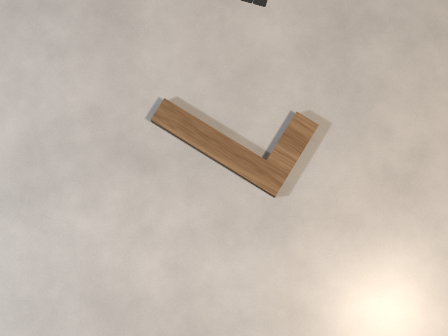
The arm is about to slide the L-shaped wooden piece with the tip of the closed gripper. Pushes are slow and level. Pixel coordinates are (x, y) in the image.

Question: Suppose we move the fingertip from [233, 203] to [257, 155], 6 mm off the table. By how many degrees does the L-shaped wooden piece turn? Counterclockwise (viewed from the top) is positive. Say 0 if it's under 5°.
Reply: 22
